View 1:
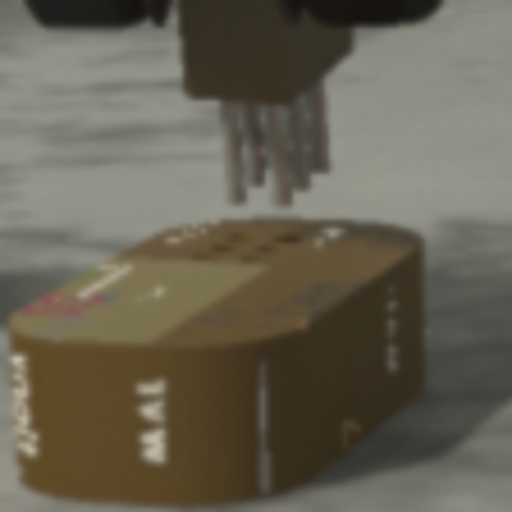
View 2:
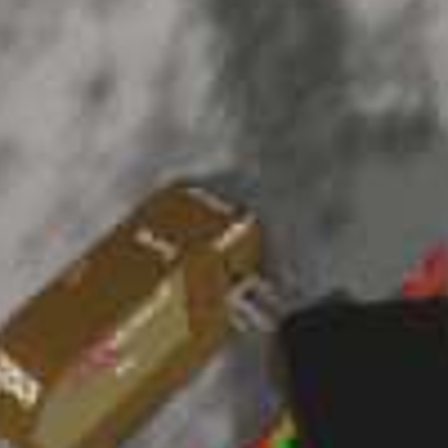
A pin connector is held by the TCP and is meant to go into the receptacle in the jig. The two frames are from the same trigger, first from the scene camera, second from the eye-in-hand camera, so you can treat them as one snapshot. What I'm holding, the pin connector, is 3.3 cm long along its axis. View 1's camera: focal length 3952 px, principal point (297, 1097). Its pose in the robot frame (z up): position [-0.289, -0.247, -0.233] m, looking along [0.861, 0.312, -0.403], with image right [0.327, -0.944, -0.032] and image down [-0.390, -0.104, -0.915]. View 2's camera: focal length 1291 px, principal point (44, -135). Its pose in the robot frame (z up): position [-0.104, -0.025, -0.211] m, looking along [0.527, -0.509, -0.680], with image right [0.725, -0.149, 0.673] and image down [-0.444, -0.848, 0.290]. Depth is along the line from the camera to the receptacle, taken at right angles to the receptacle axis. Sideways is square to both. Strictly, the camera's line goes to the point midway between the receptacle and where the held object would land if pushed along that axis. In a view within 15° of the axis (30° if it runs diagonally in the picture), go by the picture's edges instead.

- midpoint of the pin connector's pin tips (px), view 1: (279, 186)
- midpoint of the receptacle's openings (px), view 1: (248, 247)
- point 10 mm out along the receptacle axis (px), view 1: (243, 102)
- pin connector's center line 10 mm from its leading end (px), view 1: (268, 45)
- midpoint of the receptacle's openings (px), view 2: (213, 289)
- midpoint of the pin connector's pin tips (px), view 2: (256, 292)
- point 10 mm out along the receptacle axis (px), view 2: (278, 334)
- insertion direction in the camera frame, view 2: [-0.67, -0.29, 0.68]
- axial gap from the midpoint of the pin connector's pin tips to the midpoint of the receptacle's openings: 3.6 mm
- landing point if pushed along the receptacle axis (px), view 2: (233, 277)
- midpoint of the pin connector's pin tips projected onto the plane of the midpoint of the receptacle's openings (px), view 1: (280, 237)
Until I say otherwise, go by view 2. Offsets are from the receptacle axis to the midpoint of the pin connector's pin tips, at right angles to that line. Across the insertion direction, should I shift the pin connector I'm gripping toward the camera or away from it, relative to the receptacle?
I should shift it toward the camera.
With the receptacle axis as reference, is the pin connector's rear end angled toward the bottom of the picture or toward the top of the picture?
down
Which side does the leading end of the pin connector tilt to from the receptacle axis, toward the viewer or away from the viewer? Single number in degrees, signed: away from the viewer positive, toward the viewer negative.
4
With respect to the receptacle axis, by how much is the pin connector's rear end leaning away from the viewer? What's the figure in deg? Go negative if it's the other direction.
-4
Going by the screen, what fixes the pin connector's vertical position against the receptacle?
Bring it lower
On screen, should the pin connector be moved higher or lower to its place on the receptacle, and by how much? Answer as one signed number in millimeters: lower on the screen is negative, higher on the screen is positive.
-2.6 mm
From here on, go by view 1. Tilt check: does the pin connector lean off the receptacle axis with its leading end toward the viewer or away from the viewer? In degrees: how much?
away, 8°
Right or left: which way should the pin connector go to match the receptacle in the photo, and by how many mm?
Left, 2.3 mm
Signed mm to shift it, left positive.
2.3 mm
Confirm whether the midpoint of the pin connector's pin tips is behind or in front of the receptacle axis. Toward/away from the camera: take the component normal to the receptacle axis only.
behind
